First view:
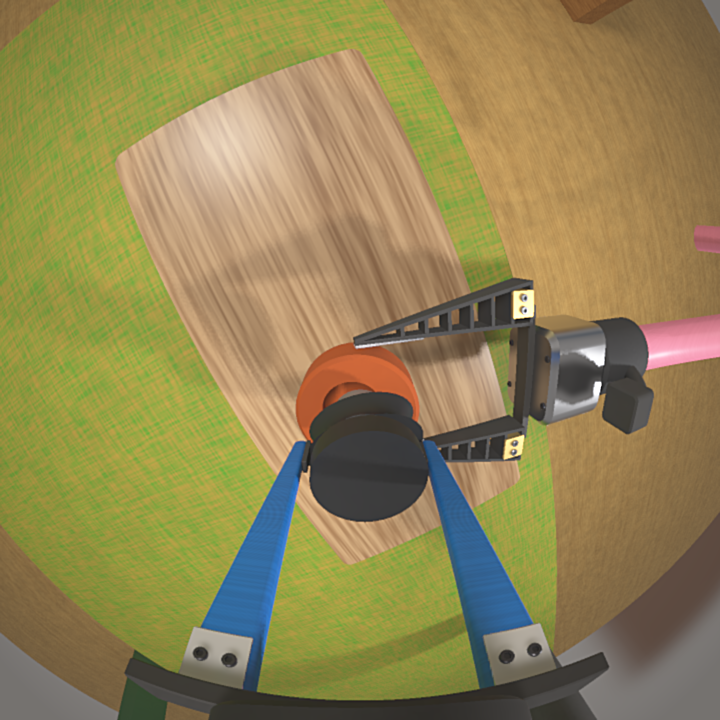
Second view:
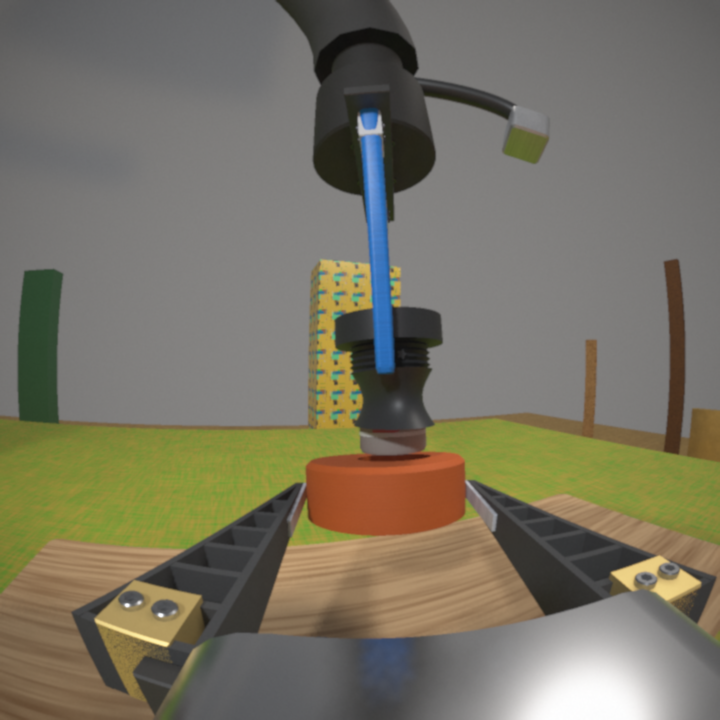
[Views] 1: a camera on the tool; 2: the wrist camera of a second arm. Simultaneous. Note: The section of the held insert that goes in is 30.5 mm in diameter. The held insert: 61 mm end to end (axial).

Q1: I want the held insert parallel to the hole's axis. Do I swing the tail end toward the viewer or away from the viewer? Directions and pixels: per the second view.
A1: Away
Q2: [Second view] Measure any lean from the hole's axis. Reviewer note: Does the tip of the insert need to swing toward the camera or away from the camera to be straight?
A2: The tip needs to swing 4.0° toward the camera.
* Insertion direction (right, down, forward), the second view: [0.03, 0.98, -0.17]
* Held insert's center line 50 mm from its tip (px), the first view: [367, 466]
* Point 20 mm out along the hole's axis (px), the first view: [351, 427]
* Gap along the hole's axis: 4 mm
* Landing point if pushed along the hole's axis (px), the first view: [359, 409]
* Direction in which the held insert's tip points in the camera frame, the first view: [-0.07, -0.34, 0.94]
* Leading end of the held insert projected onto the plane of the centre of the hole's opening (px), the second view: [393, 458]
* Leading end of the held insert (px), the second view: [393, 449]
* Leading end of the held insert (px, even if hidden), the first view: [359, 412]
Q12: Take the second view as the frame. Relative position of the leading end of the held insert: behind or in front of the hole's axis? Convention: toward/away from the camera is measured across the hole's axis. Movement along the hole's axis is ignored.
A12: In front
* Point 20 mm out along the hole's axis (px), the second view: [392, 415]
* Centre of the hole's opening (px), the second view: [394, 457]
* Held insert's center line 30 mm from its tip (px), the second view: [391, 385]
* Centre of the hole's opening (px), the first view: [352, 409]
